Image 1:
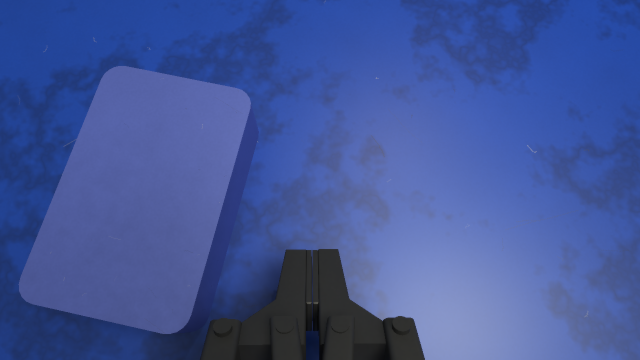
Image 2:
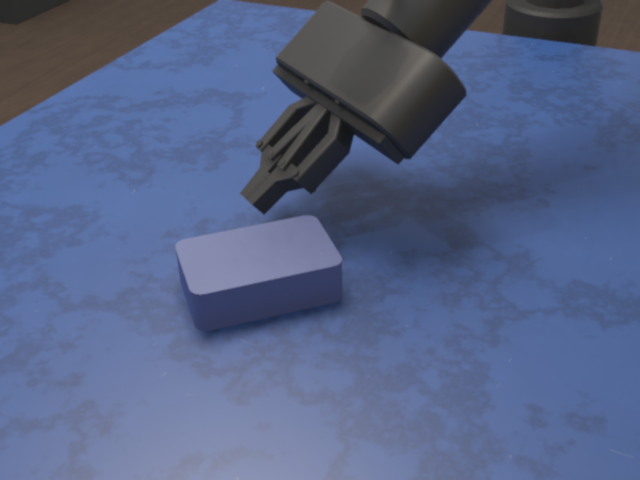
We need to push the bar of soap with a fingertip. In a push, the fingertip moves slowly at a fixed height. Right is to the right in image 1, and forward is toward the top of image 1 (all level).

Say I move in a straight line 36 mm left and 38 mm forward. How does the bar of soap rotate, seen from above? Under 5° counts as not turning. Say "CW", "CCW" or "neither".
CCW

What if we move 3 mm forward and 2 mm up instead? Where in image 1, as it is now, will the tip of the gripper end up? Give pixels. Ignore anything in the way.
[312, 251]
